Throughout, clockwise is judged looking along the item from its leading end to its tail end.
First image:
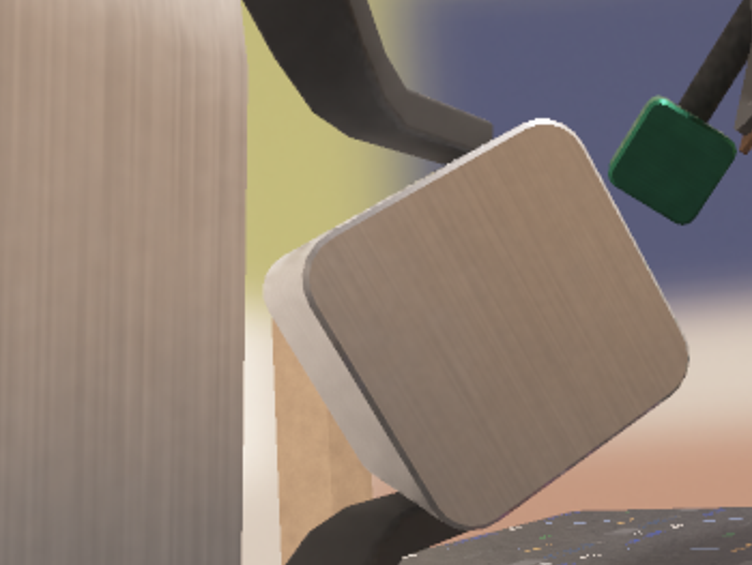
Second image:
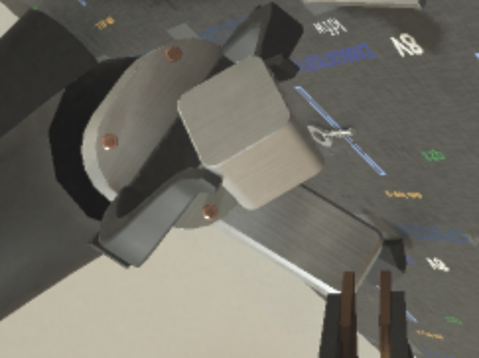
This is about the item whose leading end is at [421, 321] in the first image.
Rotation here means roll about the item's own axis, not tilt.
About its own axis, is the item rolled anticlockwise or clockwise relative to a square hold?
Clockwise

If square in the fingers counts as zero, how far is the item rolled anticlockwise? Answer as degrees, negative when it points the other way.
-31.2
